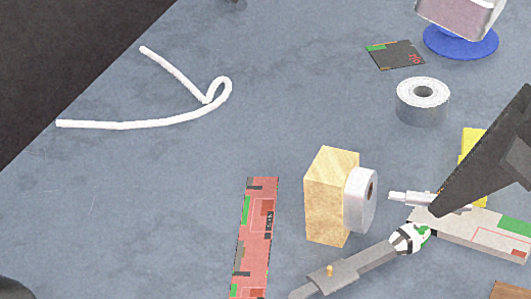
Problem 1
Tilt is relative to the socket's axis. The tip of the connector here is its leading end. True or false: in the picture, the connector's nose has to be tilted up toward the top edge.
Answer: True

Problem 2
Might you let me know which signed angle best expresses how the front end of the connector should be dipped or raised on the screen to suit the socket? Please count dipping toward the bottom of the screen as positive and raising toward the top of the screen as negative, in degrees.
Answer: -5°

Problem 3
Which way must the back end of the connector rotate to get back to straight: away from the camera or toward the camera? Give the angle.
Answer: Toward the camera, 6°
